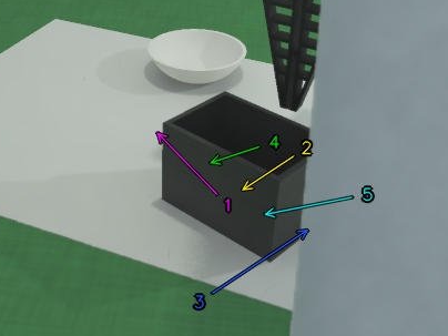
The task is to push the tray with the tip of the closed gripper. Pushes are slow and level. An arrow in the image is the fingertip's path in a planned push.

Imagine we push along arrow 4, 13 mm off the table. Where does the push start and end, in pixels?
From (259, 146) to (210, 162)

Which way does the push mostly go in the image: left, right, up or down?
left

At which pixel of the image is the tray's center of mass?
(245, 177)

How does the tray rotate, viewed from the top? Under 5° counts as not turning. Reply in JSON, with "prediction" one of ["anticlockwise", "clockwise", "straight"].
{"prediction": "anticlockwise"}
